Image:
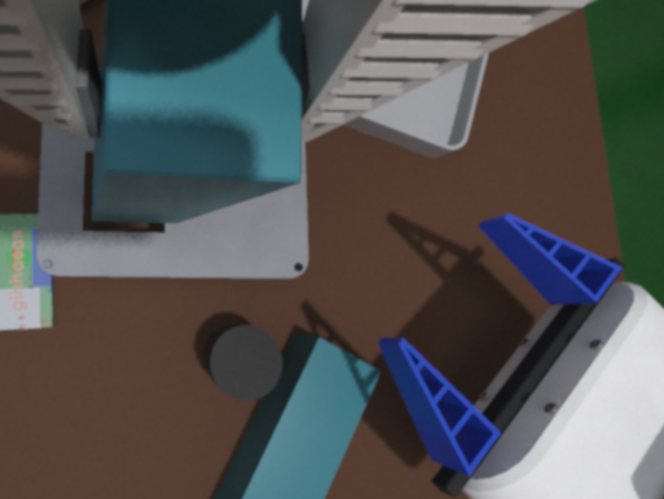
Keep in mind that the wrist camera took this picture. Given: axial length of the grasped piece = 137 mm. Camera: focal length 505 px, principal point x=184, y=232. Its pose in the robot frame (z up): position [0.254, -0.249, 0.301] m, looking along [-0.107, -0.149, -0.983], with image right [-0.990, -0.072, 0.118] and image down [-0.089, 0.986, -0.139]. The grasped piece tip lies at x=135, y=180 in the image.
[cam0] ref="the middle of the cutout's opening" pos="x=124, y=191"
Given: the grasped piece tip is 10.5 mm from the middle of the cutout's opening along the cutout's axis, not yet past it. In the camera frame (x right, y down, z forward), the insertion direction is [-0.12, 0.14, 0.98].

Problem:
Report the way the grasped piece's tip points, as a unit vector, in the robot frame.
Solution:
[0.08, -0.09, -0.99]
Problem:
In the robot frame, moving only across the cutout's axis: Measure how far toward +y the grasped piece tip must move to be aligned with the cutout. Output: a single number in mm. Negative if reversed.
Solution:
3
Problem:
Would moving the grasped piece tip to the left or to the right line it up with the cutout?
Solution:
Left
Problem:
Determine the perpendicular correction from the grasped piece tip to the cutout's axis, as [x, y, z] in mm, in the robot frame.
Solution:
[4.6, 3.3, 0.0]
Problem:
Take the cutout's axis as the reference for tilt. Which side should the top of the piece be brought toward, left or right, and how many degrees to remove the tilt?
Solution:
Left, 4°
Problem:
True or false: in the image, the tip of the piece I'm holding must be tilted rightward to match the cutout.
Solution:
True
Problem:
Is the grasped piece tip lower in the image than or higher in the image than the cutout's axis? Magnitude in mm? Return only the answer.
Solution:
3 mm higher
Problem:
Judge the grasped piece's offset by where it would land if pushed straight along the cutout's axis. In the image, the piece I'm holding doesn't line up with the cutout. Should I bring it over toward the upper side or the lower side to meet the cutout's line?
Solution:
lower
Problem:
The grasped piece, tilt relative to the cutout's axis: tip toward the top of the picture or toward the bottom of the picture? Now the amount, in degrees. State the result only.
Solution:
6° up
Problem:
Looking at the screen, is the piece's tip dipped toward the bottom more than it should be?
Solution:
No
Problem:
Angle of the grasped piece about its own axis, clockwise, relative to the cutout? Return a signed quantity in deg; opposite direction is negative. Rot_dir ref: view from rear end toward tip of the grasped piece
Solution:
0
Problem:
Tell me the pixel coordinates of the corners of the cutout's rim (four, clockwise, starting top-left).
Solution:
x=85, y=150, x=165, y=153, x=165, y=232, x=82, y=231
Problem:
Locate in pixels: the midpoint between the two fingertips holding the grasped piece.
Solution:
x=189, y=114
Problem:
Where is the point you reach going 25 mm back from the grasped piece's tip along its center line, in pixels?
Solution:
x=141, y=171
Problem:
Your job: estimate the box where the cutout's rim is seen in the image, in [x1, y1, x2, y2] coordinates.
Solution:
[82, 150, 165, 232]
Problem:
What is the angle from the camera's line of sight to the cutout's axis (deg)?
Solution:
13
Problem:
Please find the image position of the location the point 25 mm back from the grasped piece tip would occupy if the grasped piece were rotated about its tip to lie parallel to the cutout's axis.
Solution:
x=137, y=165
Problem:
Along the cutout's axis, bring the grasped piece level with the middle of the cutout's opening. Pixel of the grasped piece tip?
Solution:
x=135, y=185
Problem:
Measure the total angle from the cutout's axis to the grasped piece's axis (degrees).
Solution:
7
